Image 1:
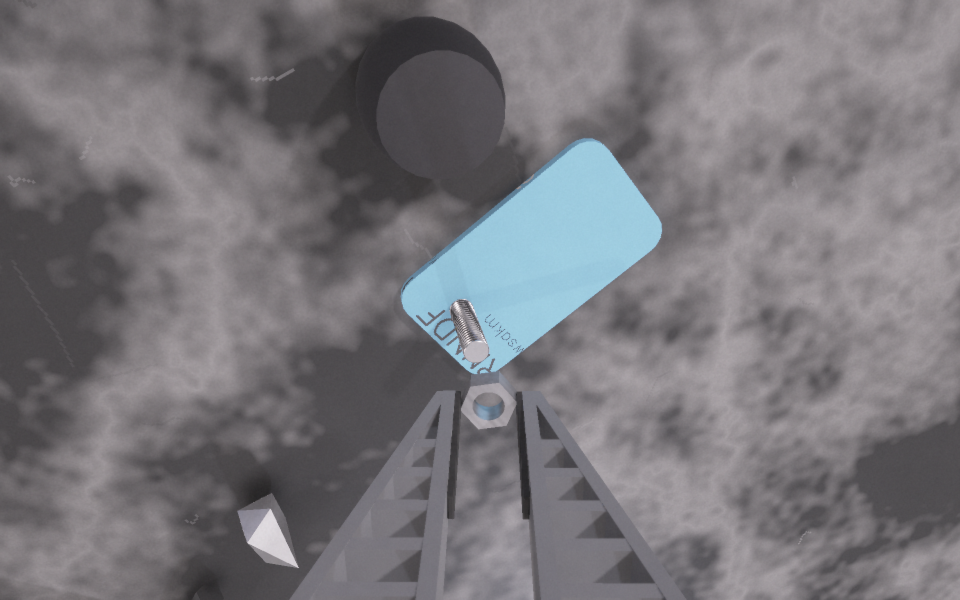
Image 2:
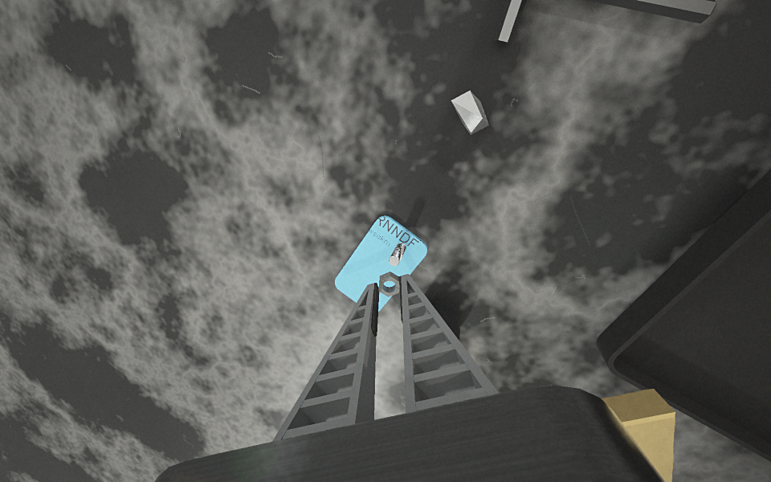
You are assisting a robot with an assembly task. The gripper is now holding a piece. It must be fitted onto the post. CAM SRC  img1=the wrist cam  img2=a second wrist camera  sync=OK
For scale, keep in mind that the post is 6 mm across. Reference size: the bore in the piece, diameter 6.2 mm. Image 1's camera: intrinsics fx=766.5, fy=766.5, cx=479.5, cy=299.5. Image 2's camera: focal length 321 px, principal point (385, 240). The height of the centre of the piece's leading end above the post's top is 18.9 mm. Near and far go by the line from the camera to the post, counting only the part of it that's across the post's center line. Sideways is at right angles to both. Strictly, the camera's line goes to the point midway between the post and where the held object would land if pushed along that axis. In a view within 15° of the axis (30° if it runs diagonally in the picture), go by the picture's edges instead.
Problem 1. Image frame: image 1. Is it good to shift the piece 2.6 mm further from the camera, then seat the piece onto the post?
Not yet. Swing the piece's back end 10 degrees to the right and 9 degrees further from the camera, pivoting on its leading end. Then make that move, and push it straight on.
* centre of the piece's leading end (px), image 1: (488, 393)
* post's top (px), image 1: (476, 352)
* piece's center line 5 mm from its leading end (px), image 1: (488, 406)
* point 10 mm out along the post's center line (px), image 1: (485, 377)
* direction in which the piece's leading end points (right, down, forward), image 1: [0.01, -0.39, 0.92]
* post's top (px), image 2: (393, 261)
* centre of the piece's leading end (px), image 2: (389, 281)
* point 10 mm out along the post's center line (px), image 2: (389, 269)
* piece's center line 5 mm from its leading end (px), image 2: (389, 286)
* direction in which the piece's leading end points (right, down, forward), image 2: [0.01, -0.39, 0.92]
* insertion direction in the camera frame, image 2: [0.24, -0.35, 0.91]
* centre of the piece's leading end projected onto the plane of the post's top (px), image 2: (397, 264)
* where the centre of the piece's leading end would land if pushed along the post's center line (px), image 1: (471, 343)

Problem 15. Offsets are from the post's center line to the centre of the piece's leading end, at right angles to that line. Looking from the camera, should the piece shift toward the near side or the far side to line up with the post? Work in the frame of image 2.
Near side

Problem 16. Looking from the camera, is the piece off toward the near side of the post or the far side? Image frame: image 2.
Far side
